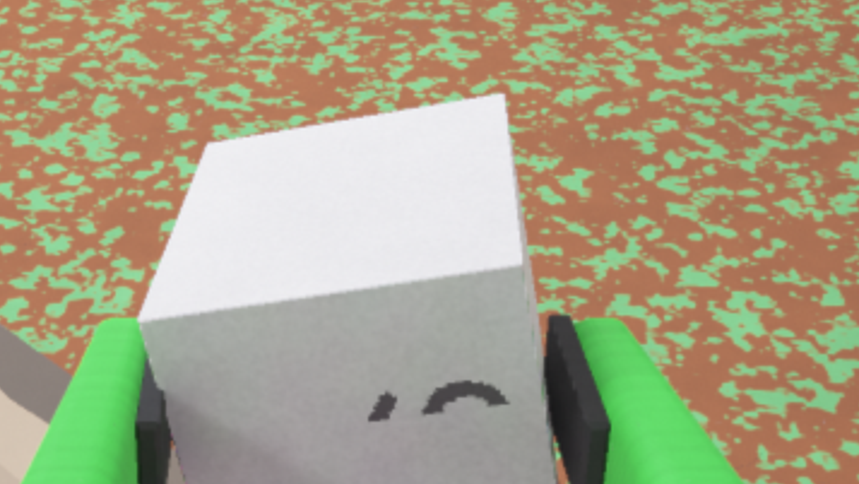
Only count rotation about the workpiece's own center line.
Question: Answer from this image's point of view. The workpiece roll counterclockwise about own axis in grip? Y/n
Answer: yes
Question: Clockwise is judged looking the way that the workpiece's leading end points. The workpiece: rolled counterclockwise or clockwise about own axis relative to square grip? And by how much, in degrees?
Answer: counterclockwise, 12°
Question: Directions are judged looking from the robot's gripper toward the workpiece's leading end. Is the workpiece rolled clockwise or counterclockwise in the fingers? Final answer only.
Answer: counterclockwise
